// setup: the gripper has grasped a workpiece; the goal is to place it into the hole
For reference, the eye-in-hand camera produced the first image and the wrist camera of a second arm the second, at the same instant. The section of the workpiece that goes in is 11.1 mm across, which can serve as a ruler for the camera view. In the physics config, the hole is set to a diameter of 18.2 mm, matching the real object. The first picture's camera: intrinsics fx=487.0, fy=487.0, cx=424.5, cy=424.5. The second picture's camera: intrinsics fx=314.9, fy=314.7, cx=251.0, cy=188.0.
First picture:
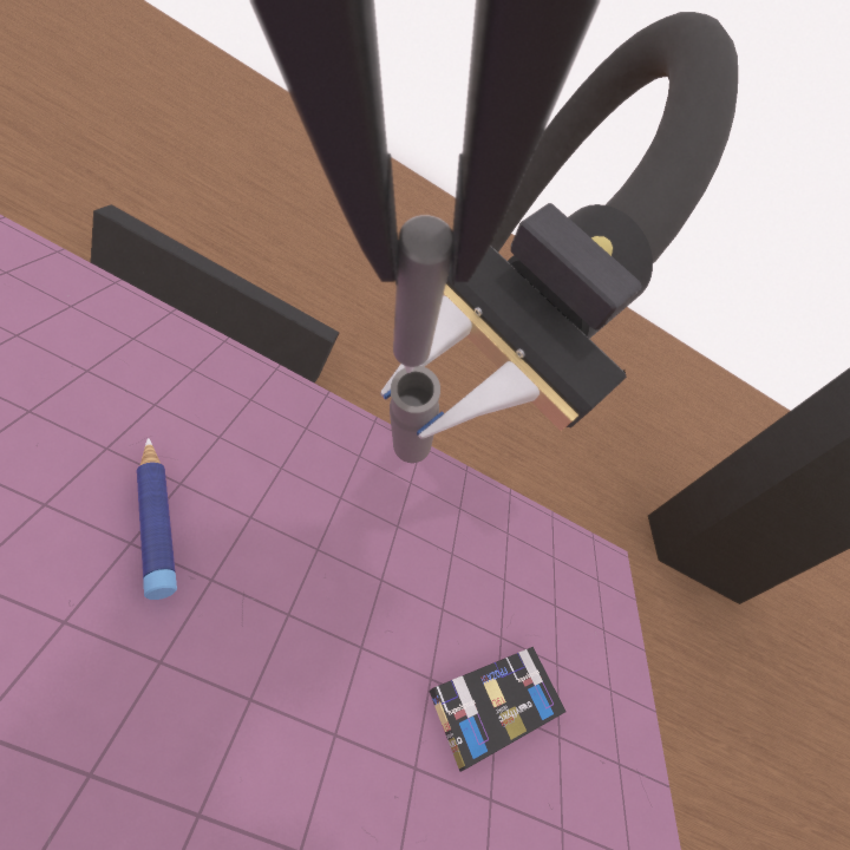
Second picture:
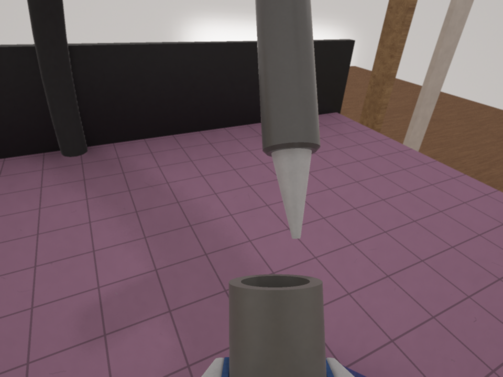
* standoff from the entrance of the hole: 11 mm
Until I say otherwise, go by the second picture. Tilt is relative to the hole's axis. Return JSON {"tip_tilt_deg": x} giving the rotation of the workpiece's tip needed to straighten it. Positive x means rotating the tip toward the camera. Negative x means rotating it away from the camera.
{"tip_tilt_deg": 2}
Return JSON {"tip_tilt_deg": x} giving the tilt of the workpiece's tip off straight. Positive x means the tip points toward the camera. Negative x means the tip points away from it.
{"tip_tilt_deg": -2}
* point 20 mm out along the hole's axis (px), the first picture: [416, 373]
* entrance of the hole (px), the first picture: [415, 388]
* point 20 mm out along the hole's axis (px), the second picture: [273, 205]
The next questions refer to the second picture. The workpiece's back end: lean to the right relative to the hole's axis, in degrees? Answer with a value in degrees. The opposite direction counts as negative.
-2
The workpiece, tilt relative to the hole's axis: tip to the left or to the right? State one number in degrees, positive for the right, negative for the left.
2
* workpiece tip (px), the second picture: [296, 238]
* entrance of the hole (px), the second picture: [275, 280]
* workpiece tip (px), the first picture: [408, 371]
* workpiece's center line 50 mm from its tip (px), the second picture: [286, 59]
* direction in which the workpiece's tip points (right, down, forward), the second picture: [0.05, 0.99, -0.09]
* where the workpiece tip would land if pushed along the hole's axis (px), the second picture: [297, 281]
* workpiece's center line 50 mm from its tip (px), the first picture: [415, 320]
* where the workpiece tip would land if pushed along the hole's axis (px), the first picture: [408, 379]
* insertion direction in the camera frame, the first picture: [-0.04, 0.27, 0.96]
